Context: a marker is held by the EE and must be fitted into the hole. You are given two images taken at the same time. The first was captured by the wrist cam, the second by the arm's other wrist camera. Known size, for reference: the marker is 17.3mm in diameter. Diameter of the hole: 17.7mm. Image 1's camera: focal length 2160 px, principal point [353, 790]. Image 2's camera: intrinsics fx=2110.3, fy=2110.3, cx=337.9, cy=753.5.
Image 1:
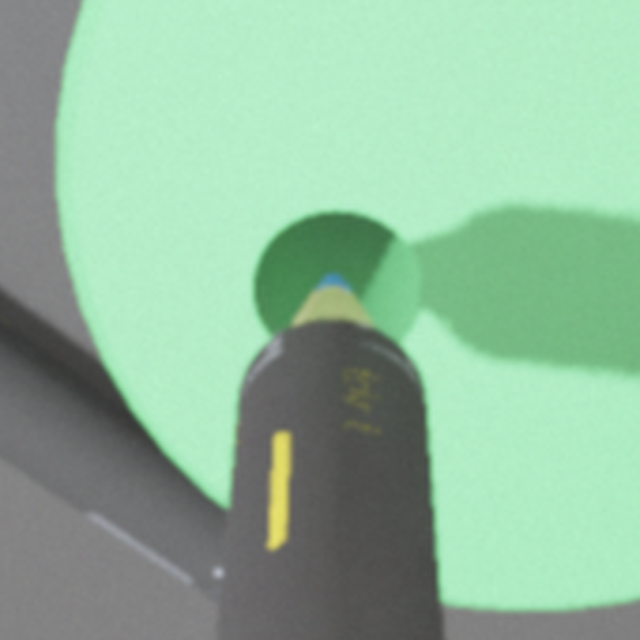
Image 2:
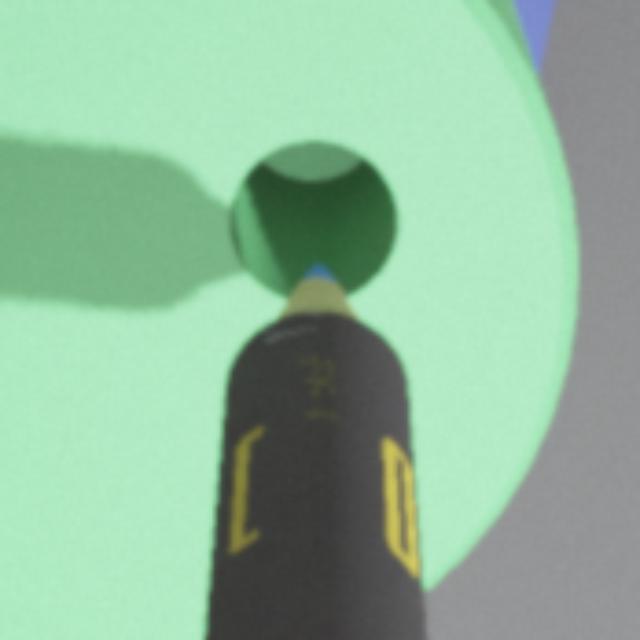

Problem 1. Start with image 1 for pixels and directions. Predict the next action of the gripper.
Swing the marker's back end 2° further from the camera, pivoting on its leading end. Shift the marker 3 mm further from the camera. Then guide it straight in.
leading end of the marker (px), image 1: [333, 282]
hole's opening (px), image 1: [337, 291]
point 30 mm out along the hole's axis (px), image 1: [333, 438]
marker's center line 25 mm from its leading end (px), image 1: [332, 394]
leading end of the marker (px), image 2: [318, 273]
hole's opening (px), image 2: [314, 224]
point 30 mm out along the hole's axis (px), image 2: [316, 339]
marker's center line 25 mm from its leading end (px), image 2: [317, 384]
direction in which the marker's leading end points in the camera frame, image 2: [0.00, -0.60, 0.80]
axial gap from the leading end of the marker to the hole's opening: 5 mm
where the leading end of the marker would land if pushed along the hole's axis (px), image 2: [317, 255]
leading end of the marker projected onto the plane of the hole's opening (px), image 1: [334, 260]
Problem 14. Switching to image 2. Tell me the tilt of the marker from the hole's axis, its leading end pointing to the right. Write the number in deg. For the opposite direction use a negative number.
1
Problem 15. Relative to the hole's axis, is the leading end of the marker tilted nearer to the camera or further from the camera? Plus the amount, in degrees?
2° nearer
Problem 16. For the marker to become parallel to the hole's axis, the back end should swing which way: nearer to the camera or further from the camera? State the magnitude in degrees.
2° nearer
